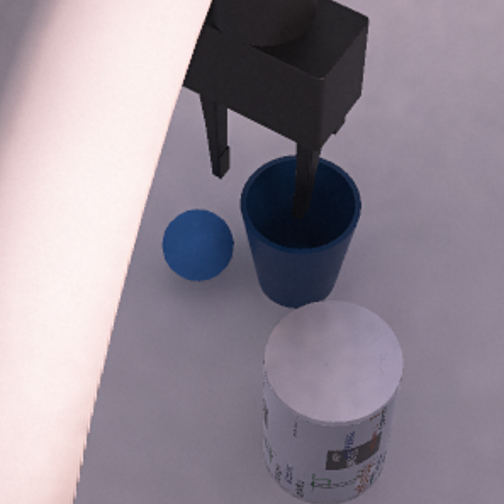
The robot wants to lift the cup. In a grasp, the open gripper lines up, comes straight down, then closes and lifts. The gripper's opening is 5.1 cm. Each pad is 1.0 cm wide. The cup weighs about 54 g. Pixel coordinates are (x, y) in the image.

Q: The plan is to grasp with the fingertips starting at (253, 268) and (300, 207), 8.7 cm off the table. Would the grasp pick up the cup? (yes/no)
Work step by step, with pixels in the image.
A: Way in: clear.
Between the pads: nothing. They close 0.6 cm short of it.
Answer: no
